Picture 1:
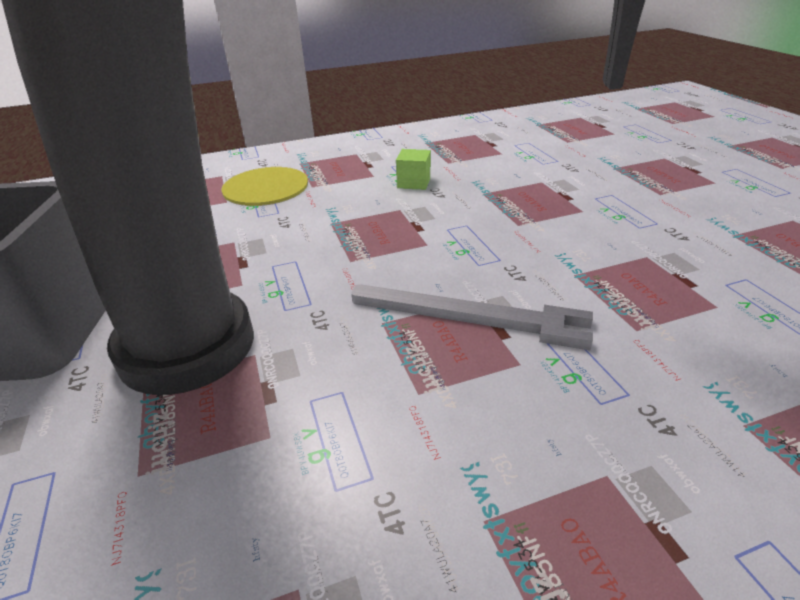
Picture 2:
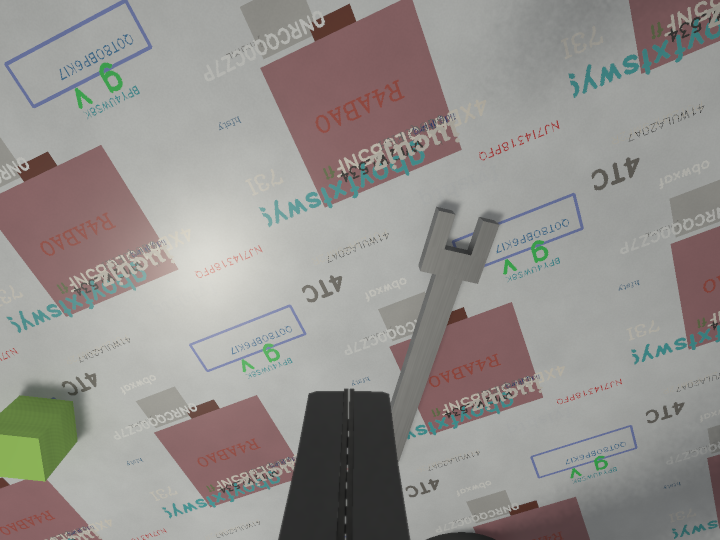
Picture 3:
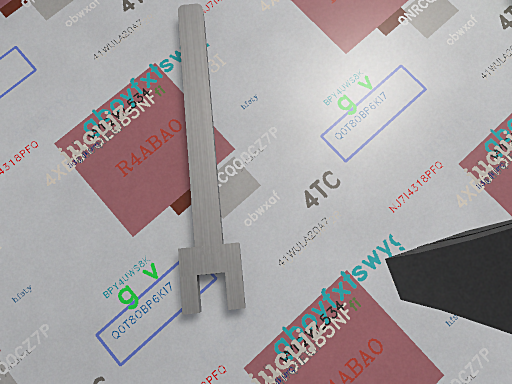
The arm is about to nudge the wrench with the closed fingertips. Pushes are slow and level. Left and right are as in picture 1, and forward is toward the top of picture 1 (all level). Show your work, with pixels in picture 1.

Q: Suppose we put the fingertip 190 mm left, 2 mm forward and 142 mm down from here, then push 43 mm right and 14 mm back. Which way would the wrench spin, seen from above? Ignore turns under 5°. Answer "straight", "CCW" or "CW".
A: Center of mass: (476, 312)
Path: (321, 287) to (377, 296)
The line of the push goes through the center of mass.
That leaves almost no lever to turn it.
Answer: straight
